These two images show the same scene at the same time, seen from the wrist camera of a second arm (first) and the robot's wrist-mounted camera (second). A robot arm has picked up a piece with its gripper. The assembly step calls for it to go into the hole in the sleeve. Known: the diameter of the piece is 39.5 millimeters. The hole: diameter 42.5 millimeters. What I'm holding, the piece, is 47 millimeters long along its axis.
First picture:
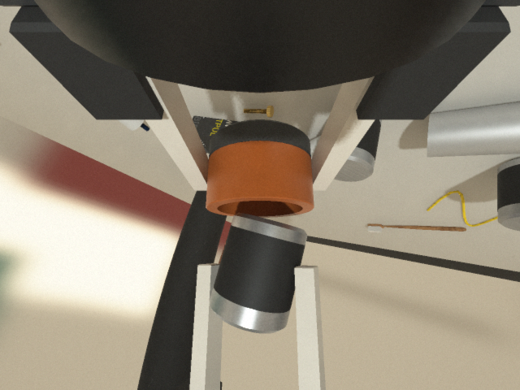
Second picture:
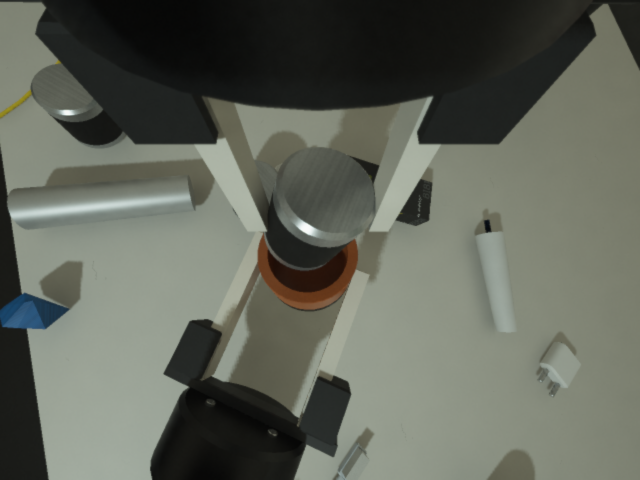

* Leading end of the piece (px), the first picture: [271, 221]
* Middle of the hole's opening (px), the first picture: [259, 209]
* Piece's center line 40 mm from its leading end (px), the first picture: [251, 299]
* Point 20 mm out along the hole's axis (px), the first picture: [259, 250]
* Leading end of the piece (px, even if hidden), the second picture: [301, 234]
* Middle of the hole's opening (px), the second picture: [307, 252]
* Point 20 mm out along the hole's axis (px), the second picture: [306, 238]
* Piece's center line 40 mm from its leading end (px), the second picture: [324, 197]
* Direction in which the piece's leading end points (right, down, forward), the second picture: [-0.28, 0.34, 0.90]
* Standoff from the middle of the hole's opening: 5.0 mm
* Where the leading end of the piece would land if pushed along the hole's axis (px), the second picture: [302, 238]
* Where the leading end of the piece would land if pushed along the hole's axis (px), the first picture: [270, 212]

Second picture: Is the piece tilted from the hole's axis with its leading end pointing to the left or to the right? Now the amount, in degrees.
Left, 16°

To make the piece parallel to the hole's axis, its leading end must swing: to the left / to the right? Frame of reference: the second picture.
Right

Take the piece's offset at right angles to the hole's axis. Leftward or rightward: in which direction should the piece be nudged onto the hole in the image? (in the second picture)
Rightward

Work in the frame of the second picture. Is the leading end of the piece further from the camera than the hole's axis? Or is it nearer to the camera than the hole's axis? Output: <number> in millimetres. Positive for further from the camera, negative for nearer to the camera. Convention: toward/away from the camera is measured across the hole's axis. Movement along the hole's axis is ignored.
8.4

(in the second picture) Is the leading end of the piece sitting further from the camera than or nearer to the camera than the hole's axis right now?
Further

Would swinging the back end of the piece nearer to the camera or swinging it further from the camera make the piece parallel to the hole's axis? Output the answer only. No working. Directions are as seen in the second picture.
Further

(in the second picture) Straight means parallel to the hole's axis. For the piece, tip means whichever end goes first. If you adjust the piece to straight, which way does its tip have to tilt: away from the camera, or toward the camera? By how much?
Toward the camera, 3 degrees

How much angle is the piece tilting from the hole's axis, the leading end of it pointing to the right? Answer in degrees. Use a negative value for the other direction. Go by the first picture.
15

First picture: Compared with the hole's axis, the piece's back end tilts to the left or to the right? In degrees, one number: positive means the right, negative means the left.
-15

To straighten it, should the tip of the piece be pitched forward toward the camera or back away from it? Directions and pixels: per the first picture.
The tip should be pitched back away from the camera.

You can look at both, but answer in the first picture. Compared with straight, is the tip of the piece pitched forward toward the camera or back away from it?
The tip is pitched forward toward the camera.
